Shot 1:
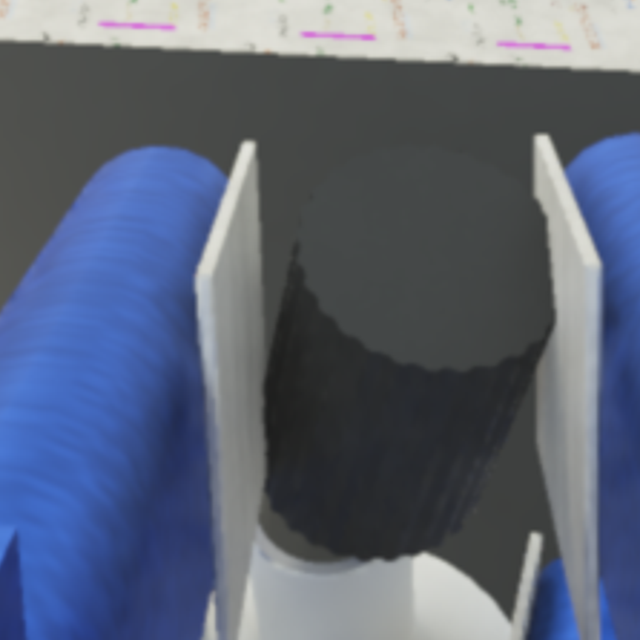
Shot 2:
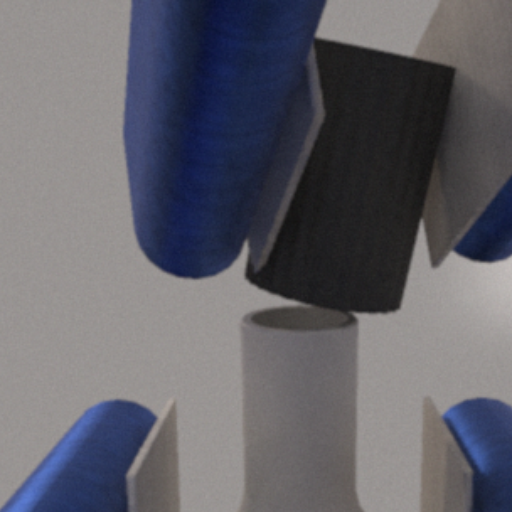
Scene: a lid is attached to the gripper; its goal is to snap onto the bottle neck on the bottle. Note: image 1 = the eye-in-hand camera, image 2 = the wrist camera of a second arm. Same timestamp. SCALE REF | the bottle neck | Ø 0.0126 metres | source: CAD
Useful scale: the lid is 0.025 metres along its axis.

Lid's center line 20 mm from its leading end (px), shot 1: (420, 296)
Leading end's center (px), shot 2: (322, 290)
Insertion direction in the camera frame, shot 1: [0.02, 0.66, 0.75]
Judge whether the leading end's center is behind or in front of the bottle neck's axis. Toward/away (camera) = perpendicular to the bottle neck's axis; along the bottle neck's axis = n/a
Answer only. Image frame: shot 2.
Behind
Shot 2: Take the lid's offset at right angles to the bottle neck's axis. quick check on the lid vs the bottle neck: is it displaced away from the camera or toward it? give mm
away from the camera, 3.1 mm
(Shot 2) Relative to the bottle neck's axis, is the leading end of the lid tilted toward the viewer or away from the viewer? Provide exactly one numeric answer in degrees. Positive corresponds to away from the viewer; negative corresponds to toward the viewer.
0
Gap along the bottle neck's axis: 2.3 mm
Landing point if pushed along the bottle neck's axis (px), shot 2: (322, 311)
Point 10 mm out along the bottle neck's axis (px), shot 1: (318, 422)
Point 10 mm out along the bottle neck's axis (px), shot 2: (298, 222)
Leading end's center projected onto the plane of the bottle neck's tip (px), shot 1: (370, 470)
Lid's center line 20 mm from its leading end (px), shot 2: (362, 99)
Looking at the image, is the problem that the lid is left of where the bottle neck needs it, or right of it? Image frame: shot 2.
It's right of it.
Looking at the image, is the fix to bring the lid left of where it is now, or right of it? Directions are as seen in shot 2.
The fix is to bring it left.
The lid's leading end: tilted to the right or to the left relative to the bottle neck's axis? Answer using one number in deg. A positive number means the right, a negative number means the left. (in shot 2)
-11
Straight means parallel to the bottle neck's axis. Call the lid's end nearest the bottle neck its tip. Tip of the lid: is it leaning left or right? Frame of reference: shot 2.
Left.
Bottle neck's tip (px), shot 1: (325, 499)
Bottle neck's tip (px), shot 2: (299, 318)
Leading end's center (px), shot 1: (369, 453)
